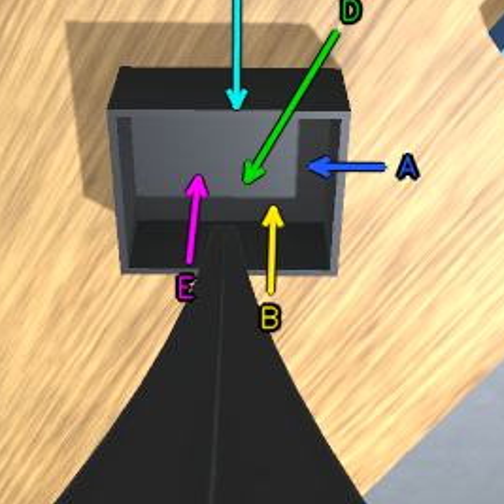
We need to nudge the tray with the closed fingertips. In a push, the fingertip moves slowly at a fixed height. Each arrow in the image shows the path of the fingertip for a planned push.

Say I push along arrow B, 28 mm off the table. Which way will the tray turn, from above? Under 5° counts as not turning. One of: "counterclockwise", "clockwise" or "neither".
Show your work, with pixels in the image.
The push goes from [270, 291] to [273, 209].
In the image, it goes mostly up.
The center of mass is at [230, 166]. Projected to the push's height, it's at [229, 183].
The push's line passes right of the center of mass.
Pushing up, right of the center of mass, turns it counterclockwise.
Answer: counterclockwise
